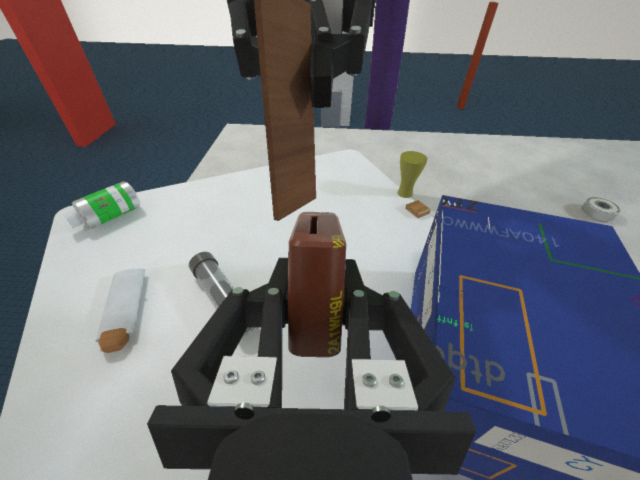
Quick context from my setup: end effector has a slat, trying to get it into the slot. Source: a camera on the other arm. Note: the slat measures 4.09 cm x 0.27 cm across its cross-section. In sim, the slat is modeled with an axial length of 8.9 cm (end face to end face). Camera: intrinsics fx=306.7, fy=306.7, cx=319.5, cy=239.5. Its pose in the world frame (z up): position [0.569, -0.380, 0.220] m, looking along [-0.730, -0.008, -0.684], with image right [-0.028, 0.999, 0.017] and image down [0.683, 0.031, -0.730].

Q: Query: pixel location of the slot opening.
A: (313, 223)
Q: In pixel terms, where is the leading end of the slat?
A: (297, 208)
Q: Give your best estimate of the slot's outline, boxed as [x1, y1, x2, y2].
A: [309, 216, 317, 233]
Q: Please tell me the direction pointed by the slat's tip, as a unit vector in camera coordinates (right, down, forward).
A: [0.03, 0.93, 0.38]
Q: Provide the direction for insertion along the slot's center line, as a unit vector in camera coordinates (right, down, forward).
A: [-0.03, 0.97, 0.26]
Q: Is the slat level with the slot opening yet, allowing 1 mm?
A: No
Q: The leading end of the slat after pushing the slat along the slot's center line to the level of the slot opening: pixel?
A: (297, 220)
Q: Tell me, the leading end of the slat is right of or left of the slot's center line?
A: Left
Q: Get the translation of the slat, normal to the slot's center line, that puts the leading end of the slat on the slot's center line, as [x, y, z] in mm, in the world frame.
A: [5.6, 8.6, 3.0]
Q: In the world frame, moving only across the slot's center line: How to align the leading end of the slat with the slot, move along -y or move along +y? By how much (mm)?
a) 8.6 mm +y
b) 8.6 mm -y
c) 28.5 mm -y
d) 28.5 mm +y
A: a
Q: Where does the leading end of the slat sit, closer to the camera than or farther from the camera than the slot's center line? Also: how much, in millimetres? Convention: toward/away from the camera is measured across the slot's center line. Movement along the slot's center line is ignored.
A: Unclear from this view: probably between 2.0 mm closer and 8.0 mm farther. A closer look or another angle would help.
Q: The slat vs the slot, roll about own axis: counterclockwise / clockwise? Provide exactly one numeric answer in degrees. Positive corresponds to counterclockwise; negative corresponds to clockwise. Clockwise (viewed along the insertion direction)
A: -23
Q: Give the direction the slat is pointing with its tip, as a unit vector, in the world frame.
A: [0.35, 0.05, -0.93]
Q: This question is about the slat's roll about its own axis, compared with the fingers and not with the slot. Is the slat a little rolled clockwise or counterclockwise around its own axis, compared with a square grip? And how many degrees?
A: Clockwise, 23°
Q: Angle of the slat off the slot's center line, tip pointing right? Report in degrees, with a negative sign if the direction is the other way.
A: 3
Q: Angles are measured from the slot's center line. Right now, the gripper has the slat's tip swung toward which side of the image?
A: Right
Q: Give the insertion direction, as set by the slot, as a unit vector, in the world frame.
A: [0.47, 0.00, -0.88]
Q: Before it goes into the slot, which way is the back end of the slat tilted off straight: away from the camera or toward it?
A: The back end is tilted 7° toward the camera.
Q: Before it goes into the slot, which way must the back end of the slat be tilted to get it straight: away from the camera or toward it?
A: The back end must be tilted 7° away from the camera.
